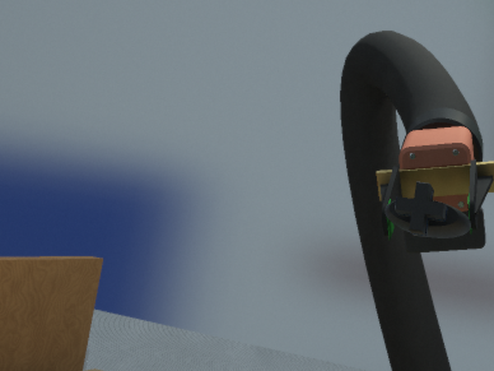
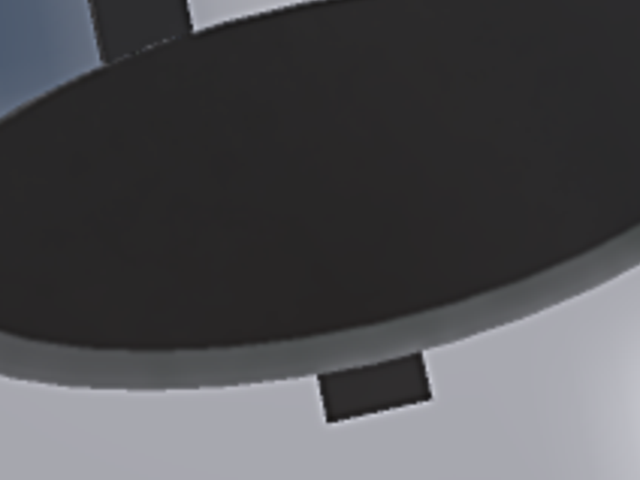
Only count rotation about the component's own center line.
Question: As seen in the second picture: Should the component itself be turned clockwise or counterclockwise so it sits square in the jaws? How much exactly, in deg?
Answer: 13° clockwise
